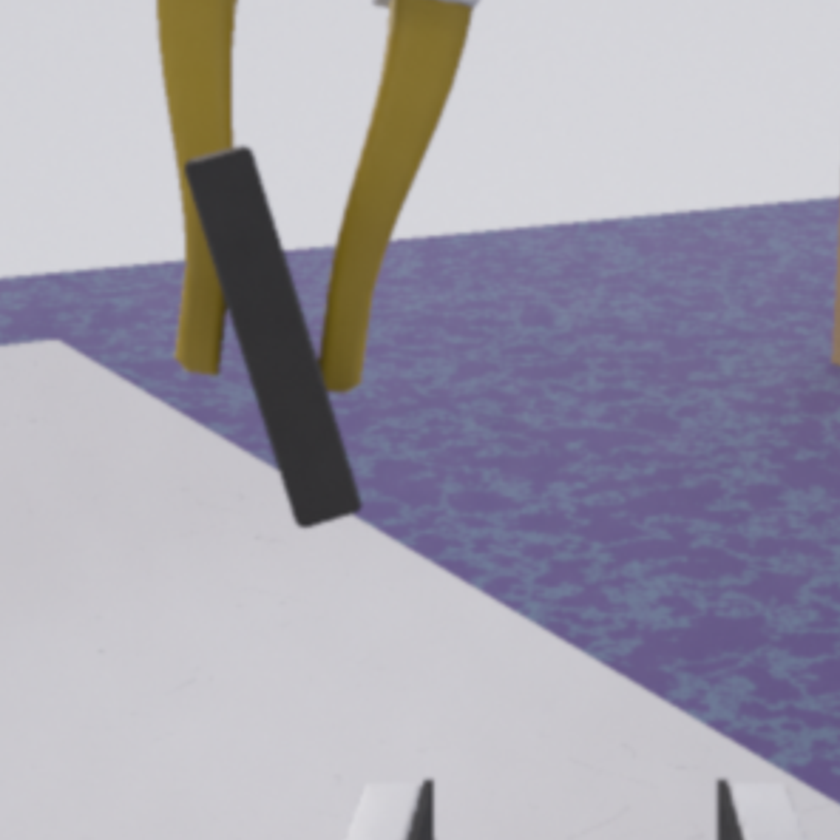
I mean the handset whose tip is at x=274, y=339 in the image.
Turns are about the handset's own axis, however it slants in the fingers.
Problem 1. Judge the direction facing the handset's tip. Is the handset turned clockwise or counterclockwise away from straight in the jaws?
counterclockwise
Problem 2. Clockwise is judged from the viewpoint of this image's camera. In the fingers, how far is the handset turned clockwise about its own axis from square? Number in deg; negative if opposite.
-24
